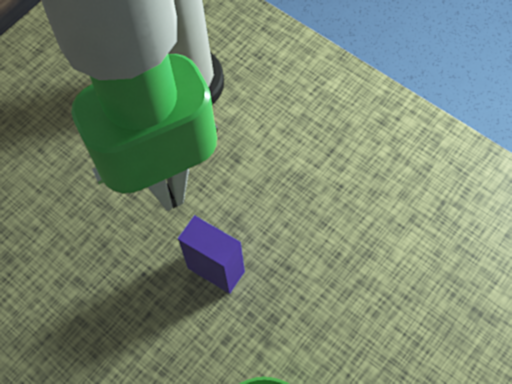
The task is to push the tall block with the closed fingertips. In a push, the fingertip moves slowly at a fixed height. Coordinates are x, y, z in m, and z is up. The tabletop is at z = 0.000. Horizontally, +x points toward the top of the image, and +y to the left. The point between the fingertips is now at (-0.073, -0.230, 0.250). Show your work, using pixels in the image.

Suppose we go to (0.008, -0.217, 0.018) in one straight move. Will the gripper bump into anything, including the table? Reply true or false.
Path of the gripper's tip: (171, 200) to (191, 223)
Height above the table: 0.250 m to 0.018 m
After 0.172 m, a finger hits the tall block at (189, 222).
Answer: true
